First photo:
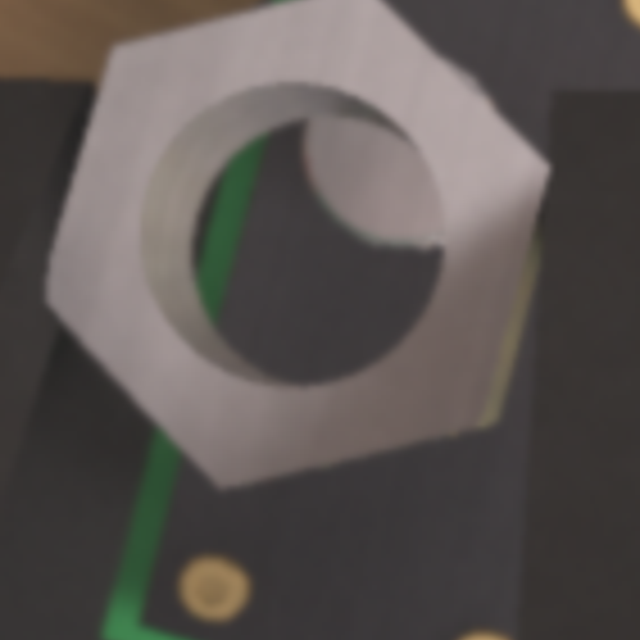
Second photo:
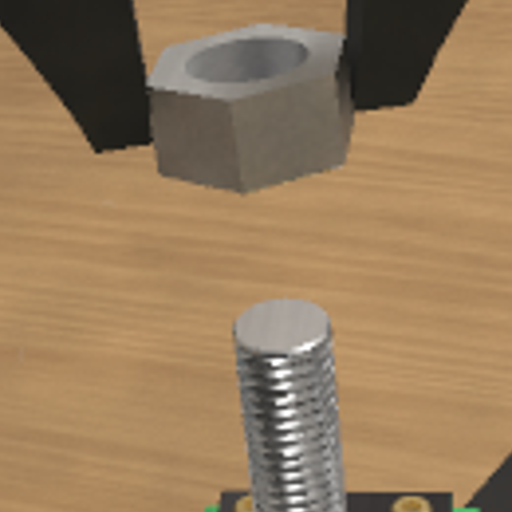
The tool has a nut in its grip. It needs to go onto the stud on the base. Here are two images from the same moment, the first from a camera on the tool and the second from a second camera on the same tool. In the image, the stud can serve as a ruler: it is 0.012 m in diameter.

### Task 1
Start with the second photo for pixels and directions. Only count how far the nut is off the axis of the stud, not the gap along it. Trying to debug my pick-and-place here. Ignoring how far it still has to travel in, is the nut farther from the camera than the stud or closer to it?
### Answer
Closer

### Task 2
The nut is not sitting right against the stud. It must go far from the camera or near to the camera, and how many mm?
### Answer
Far from the camera, by 6.1 mm.

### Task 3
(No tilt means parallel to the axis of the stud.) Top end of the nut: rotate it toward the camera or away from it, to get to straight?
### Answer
Toward

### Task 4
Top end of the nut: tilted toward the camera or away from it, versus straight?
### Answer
Away
